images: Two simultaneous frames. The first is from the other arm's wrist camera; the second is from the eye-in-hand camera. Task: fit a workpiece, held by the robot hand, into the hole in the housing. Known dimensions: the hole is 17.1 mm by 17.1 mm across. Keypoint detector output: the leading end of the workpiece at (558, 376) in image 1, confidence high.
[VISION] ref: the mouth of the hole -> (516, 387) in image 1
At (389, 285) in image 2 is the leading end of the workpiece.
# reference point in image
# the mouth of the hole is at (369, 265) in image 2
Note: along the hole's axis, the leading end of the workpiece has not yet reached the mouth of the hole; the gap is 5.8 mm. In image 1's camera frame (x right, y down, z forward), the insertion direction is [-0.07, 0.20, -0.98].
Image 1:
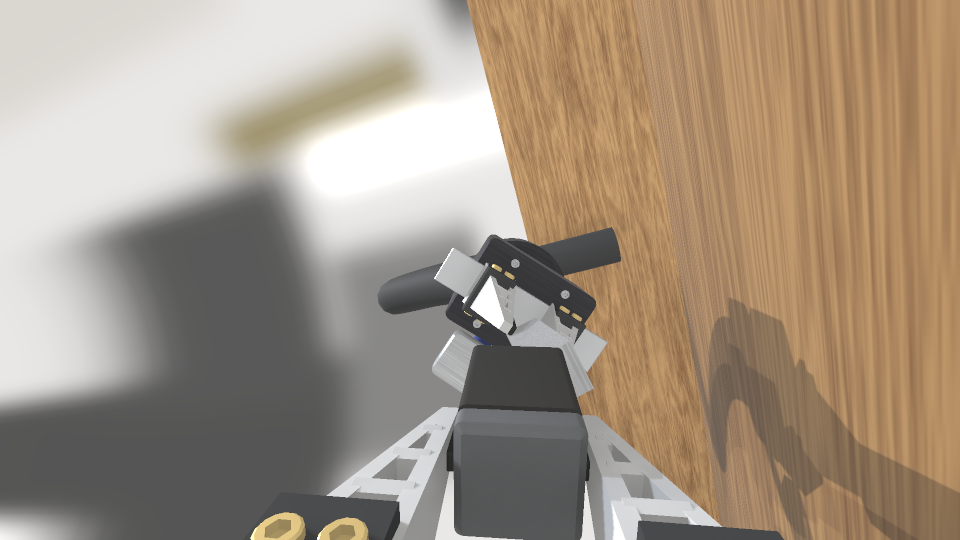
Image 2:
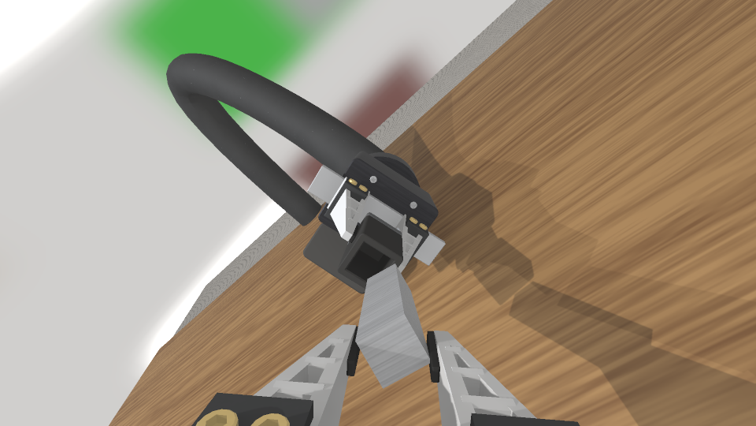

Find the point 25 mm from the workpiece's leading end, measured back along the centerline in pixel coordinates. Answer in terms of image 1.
(544, 359)
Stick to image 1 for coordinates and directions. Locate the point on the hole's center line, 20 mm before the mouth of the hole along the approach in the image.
(516, 359)
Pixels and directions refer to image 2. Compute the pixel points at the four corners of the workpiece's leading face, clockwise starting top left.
(367, 279), (395, 263), (410, 291), (383, 306)
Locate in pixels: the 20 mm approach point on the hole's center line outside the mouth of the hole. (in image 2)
(366, 284)
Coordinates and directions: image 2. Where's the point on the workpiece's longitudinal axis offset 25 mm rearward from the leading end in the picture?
(390, 301)
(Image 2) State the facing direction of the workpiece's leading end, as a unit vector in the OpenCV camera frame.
[0.01, -0.06, 1.00]
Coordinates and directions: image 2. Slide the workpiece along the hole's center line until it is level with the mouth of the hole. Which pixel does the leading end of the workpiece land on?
(389, 279)
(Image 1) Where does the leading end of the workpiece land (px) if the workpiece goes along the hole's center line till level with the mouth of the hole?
(561, 386)
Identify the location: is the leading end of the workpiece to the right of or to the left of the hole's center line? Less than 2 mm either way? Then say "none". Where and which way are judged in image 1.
Right
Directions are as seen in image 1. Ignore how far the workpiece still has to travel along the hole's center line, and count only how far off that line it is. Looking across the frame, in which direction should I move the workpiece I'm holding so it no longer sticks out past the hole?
To the left.
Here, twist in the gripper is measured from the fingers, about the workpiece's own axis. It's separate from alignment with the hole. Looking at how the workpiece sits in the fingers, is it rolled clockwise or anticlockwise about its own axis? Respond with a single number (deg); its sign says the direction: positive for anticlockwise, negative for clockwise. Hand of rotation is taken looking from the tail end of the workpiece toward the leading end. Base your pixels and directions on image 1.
+32
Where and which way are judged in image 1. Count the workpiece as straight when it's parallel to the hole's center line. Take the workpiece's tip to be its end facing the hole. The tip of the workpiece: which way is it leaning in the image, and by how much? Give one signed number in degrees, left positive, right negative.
-7°
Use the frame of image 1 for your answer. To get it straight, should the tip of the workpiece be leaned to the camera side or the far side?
Lean it 11° to the far side.
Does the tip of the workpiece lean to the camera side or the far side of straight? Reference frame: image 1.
It leans to the camera side, by 11°.
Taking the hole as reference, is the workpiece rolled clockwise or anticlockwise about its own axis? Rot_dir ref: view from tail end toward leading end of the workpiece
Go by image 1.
Clockwise
